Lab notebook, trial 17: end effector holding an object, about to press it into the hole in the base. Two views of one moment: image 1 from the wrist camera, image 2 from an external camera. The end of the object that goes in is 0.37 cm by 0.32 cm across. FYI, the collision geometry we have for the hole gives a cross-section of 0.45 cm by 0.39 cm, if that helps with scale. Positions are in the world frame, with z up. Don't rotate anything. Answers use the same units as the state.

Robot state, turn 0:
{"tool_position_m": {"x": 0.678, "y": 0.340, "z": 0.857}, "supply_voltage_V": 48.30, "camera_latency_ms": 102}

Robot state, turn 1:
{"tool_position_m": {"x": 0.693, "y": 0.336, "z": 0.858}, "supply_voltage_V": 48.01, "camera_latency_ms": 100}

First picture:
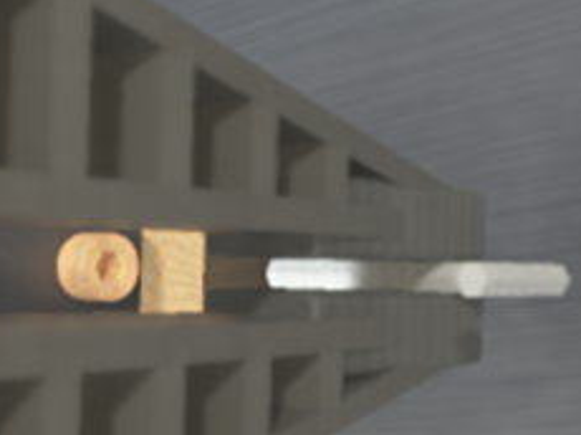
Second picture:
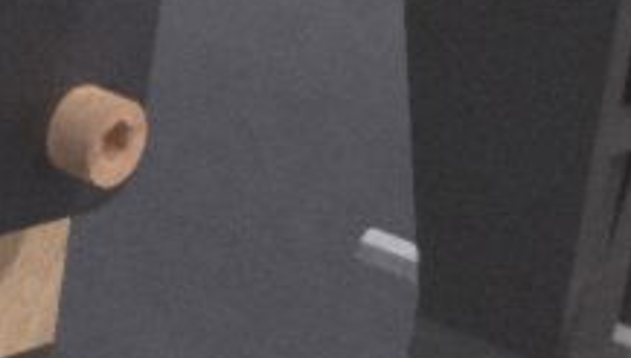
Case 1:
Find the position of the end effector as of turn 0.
{"x": 0.678, "y": 0.340, "z": 0.857}
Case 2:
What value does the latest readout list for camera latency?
100 ms
